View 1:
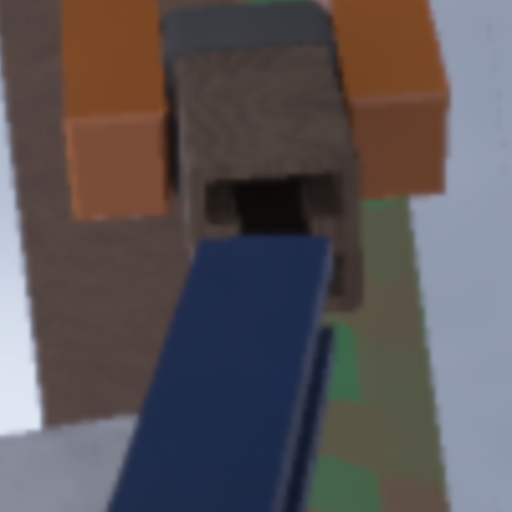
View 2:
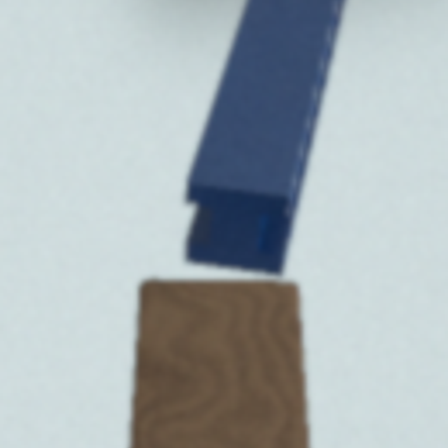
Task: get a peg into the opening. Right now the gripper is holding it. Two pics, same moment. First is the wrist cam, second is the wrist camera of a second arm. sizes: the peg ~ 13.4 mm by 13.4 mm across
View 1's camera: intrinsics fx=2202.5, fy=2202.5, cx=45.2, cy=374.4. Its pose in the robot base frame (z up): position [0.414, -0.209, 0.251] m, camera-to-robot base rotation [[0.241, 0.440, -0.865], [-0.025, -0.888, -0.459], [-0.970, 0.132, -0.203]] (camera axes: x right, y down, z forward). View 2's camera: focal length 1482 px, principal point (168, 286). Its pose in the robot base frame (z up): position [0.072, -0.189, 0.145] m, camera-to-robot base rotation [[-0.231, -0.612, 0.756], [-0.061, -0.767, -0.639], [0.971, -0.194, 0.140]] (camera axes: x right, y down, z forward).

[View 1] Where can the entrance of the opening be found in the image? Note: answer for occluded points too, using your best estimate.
(276, 239)
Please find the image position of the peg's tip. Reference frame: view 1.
(268, 296)
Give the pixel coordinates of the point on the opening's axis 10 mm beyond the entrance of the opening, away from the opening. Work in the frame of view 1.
(283, 277)
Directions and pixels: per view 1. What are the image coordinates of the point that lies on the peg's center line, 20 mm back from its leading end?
(245, 383)
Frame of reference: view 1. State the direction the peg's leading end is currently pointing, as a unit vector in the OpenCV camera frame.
[0.20, -0.45, 0.87]
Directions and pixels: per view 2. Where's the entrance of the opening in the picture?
(217, 339)
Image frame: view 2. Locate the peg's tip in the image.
(235, 230)
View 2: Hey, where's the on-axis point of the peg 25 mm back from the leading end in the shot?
(265, 122)
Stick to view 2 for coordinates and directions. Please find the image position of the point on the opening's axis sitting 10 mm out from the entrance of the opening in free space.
(217, 286)
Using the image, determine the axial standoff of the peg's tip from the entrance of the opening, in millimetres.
18.8
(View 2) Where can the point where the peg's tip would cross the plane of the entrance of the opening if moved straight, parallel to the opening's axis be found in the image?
(236, 326)
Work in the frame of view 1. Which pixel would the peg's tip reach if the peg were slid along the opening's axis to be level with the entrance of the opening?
(255, 223)
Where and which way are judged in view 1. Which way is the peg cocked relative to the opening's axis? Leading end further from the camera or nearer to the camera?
further
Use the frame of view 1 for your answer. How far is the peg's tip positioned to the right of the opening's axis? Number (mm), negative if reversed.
-1.9
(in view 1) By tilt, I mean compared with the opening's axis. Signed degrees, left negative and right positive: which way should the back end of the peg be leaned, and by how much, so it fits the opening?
+10°
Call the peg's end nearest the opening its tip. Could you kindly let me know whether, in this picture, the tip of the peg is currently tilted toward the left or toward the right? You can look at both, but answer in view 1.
The tip is tilted toward the right.
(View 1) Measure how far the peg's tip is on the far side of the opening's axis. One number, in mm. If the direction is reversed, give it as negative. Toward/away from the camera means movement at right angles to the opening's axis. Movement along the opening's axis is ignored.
-2.4
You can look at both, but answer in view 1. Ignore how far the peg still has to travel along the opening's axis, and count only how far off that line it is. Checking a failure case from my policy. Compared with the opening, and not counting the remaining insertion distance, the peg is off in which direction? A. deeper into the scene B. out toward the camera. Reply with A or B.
B
